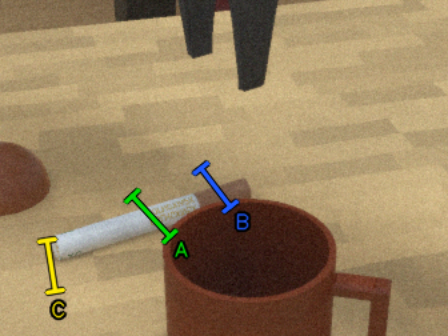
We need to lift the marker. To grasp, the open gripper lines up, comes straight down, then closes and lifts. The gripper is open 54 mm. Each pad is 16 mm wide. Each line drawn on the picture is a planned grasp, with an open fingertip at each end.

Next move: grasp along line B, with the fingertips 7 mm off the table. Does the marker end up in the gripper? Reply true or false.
true
